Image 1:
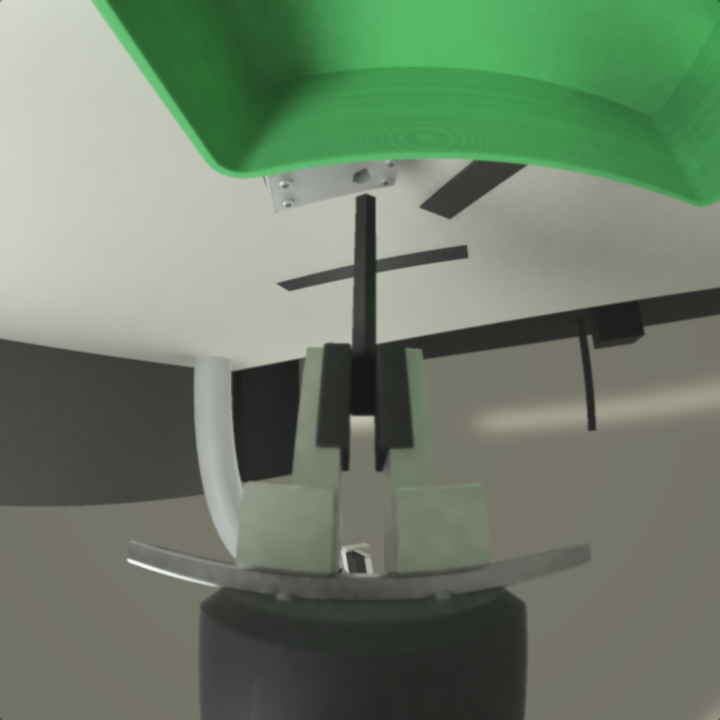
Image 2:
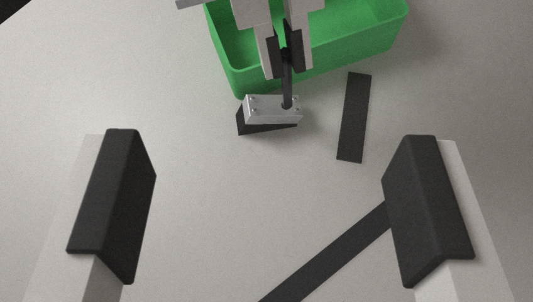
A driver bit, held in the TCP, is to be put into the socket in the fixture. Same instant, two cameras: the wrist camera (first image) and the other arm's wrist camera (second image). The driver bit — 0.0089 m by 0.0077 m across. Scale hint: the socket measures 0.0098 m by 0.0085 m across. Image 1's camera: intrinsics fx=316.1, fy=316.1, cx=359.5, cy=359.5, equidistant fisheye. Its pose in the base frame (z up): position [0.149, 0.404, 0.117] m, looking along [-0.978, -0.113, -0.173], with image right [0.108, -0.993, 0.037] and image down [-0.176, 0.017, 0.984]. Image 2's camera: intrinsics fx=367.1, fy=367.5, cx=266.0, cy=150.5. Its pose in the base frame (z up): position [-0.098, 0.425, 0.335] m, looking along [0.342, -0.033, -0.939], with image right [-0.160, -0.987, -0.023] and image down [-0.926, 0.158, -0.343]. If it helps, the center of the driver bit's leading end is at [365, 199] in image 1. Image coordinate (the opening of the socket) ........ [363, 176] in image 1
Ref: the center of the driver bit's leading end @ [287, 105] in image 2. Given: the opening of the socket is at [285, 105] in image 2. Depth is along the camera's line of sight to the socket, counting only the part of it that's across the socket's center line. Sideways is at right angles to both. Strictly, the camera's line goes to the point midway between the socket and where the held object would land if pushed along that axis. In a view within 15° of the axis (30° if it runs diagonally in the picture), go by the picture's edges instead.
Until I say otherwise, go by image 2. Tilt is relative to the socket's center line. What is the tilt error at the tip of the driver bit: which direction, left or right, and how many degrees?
Right, 17°
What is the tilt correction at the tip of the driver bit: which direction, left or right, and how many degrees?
Left, 17°
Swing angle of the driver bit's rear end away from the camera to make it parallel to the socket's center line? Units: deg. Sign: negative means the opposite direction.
+14
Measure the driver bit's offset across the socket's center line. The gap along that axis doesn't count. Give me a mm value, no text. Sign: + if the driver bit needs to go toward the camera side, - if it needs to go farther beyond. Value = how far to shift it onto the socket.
-4.5
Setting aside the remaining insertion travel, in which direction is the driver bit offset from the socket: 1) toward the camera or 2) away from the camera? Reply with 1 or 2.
1
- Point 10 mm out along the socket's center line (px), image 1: [372, 194]
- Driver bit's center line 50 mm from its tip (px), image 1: [364, 318]
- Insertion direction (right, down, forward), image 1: [-0.35, -0.93, 0.13]
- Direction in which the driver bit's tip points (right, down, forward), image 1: [0.02, -0.98, 0.19]
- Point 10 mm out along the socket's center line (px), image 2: [289, 100]
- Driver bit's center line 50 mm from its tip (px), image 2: [286, 75]
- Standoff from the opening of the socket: 8.6 mm
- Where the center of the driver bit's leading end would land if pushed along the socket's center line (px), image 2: [284, 109]
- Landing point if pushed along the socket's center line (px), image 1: [357, 184]
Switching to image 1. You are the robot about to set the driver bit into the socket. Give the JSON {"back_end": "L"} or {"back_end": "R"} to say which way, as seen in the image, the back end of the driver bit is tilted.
{"back_end": "L"}
